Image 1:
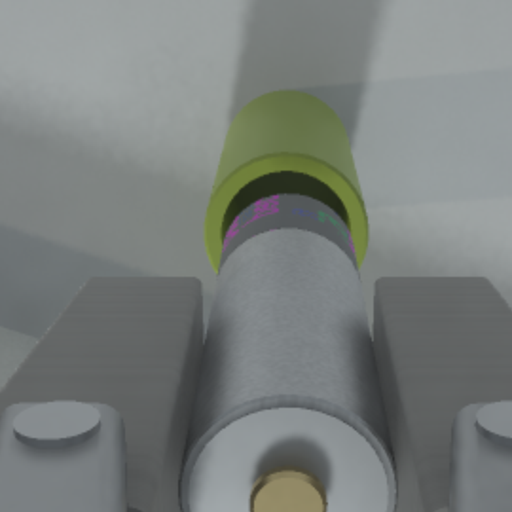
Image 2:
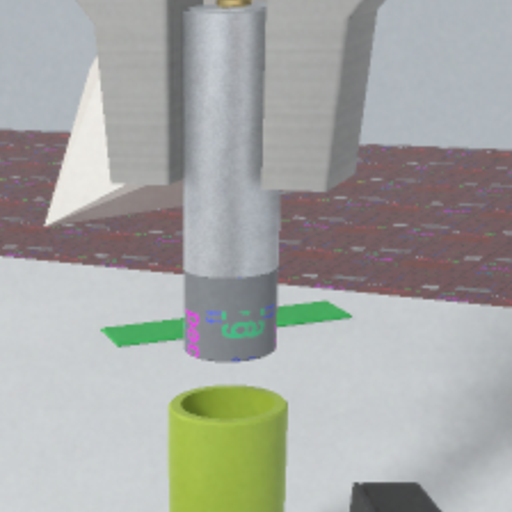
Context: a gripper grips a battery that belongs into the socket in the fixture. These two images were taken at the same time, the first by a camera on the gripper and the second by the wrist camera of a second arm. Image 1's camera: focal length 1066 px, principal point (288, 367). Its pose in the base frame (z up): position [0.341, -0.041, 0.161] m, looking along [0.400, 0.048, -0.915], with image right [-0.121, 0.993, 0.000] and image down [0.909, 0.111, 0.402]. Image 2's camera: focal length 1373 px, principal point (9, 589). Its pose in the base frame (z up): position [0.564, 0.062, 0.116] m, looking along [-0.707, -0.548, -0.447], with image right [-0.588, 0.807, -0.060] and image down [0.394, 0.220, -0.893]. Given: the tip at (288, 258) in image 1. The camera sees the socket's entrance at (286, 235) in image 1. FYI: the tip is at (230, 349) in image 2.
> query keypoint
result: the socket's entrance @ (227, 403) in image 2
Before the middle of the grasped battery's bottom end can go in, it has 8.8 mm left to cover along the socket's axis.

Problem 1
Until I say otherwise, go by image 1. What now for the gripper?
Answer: It's lined up and straight, so slide it straight in.
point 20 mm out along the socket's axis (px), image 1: (285, 294)
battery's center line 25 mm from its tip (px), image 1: (288, 347)
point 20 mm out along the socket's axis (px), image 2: (229, 279)
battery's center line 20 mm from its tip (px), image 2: (231, 221)
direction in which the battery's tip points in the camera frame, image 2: [0.06, 0.89, 0.45]
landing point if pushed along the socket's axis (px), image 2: (229, 403)
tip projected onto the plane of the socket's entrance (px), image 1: (288, 234)
